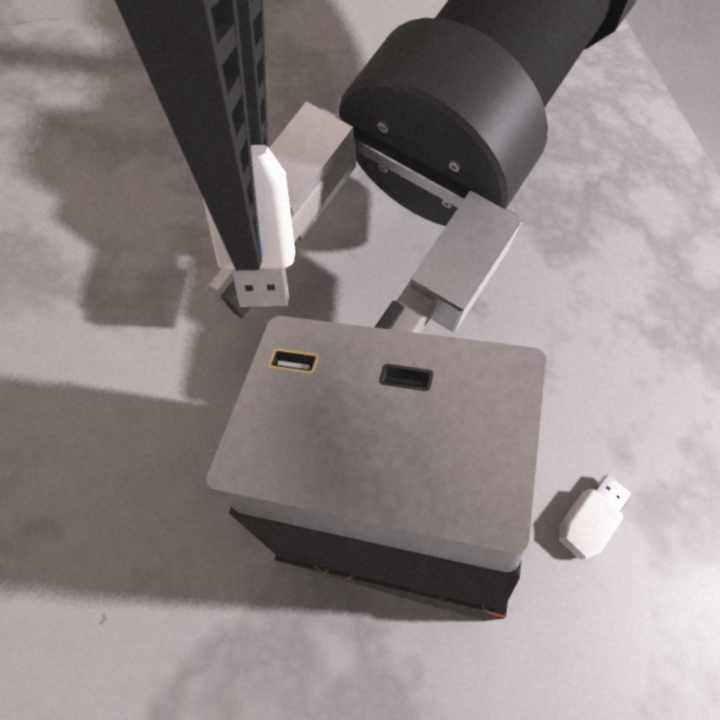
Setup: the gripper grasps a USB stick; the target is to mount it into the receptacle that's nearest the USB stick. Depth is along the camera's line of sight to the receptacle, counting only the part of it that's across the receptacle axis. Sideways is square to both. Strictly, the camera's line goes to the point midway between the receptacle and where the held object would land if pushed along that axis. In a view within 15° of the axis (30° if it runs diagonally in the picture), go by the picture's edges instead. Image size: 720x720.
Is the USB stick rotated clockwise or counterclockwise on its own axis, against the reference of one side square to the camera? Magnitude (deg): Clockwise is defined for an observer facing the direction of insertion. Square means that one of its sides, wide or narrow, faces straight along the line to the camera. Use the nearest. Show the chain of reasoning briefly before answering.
Across its tip, its midline runs from [240, 302] to [288, 301]
Square to the camera, that would run from [240, 305] to [288, 298]
So it's rolled about 13° clockwise
So: Clockwise, 13°
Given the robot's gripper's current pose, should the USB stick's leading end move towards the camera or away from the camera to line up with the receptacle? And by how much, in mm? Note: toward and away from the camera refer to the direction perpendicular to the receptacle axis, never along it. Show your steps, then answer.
Tip at [264, 301], receptacle at [293, 360]
Gap along the axis ≈ 27.4 mm
Pushed straight in, it lands at [291, 359]
Its miss has a component of 2.0 px away from the camera
Scale that way ≈ 2.81 px/mm
Offset = 2.0 / 2.81 = 0.7 mm
So: Towards, 0.7 mm
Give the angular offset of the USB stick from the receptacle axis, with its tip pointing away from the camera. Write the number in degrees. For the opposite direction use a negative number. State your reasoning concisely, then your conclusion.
Tip at [264, 301]
10 mm back along its center line: [258, 267]
If it were straight, that would be at [252, 275]
The difference has a component of 6.8 px away from the camera
At about 3.07 px/mm, that's 6.8 / 3.07 = 2.2 mm
Its back end leans asin(2.2 / 10) = 13° that way, so its tip points towards the camera
So: -13
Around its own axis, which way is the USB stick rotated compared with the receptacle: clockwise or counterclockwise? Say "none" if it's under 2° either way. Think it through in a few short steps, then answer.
Across its tip, its midline runs from [240, 302] to [288, 301]
Matched to the receptacle, that would run from [242, 298] to [287, 305]
So it's rolled about 16° counterclockwise
So: Counterclockwise
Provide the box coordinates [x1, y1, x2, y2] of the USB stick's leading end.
[239, 296, 289, 307]
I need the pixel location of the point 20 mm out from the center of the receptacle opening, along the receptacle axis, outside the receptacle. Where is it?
[275, 320]
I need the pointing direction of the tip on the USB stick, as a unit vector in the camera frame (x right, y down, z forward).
[0.03, 0.75, 0.66]
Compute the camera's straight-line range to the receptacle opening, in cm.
16.2 cm
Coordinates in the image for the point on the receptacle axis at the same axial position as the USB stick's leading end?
[267, 303]
